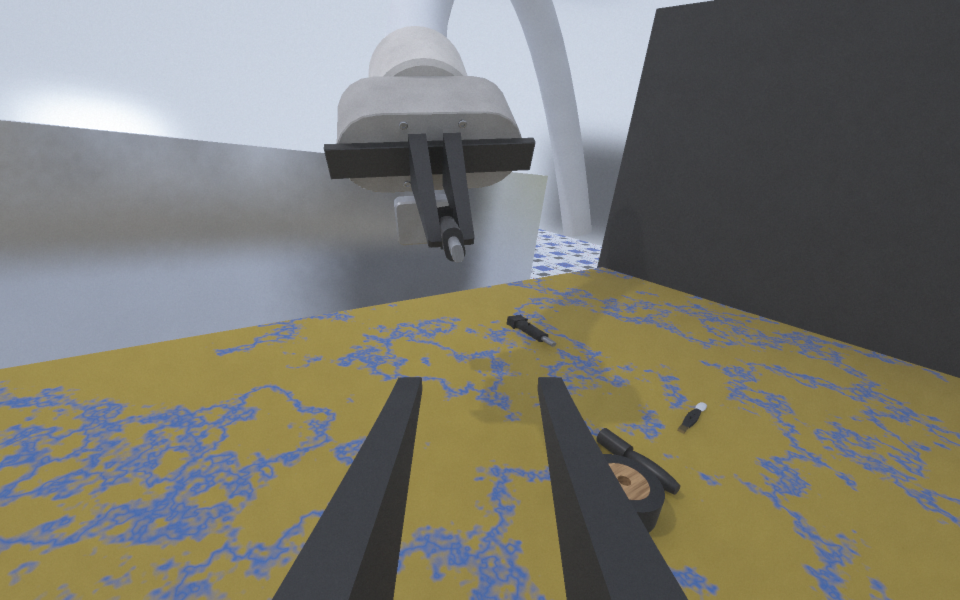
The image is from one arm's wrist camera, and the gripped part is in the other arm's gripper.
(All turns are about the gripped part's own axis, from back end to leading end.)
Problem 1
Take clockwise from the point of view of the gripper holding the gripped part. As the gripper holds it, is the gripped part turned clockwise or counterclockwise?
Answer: Clockwise
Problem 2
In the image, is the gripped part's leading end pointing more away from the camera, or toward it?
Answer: Toward
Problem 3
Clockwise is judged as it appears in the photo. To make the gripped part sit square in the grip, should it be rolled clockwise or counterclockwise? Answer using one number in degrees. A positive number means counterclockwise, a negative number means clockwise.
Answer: -6
